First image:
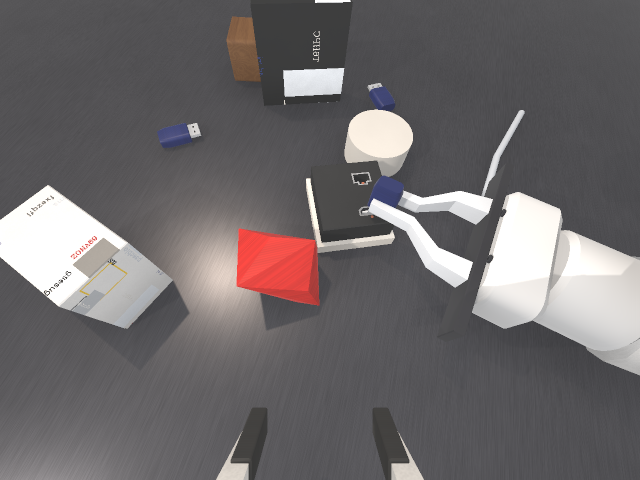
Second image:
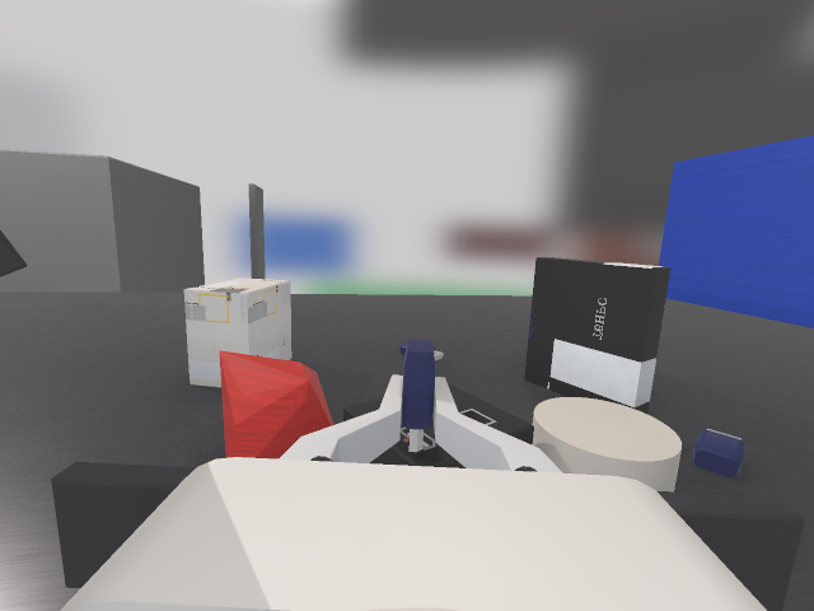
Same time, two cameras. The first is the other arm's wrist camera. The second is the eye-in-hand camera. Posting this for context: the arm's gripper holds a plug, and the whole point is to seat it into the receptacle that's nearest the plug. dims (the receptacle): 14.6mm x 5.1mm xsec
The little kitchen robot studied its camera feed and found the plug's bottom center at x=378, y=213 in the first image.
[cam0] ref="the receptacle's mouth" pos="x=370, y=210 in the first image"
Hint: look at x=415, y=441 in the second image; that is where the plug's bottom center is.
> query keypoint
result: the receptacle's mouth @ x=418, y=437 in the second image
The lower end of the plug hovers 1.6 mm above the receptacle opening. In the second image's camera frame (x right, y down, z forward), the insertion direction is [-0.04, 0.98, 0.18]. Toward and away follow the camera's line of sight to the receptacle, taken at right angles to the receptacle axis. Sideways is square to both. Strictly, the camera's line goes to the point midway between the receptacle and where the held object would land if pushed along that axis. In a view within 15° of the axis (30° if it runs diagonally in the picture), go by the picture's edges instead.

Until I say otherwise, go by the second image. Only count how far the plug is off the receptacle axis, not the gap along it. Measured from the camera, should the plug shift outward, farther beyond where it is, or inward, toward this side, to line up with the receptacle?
Outward
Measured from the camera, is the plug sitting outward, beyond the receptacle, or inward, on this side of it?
Inward
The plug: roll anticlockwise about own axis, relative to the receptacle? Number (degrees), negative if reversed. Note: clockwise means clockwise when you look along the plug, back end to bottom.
-37
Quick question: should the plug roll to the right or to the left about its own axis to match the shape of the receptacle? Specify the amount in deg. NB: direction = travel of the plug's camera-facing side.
37° right
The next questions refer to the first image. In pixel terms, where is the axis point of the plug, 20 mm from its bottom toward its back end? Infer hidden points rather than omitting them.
x=385, y=197
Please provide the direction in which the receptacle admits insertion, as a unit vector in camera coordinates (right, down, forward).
[-0.05, 0.44, 0.90]
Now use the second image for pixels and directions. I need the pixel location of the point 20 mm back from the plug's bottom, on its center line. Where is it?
x=418, y=386
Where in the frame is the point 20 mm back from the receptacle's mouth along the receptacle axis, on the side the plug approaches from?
x=420, y=384
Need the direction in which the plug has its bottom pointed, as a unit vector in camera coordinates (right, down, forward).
[-0.04, 0.98, 0.18]
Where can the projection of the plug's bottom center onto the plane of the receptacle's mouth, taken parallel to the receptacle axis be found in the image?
x=415, y=445
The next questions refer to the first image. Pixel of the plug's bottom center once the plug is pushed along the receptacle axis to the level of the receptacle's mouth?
x=377, y=215
